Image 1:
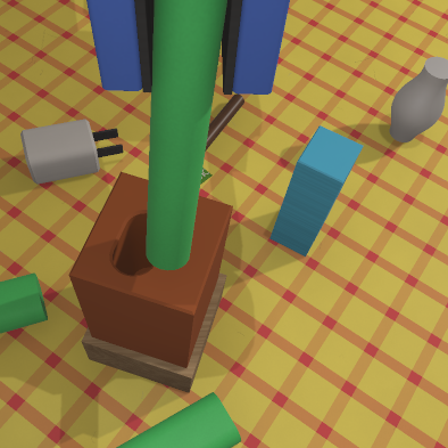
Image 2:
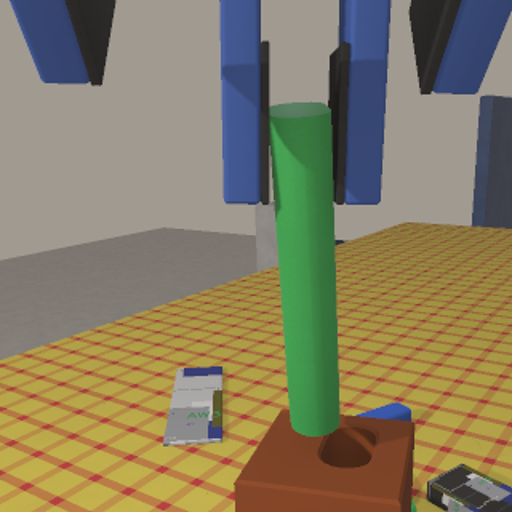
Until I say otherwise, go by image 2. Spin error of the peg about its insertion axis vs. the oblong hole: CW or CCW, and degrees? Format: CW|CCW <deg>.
CCW 18
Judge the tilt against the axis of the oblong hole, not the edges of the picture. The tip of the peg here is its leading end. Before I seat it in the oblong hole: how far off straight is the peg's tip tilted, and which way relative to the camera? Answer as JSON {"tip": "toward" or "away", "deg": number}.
{"tip": "away", "deg": 9}
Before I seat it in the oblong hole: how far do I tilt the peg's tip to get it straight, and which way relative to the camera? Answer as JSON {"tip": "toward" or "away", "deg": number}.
{"tip": "toward", "deg": 9}
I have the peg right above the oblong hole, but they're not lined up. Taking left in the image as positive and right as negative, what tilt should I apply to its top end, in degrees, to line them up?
-2°
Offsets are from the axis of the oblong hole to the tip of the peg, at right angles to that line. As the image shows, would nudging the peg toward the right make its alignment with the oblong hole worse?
No
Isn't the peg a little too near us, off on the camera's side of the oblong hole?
No
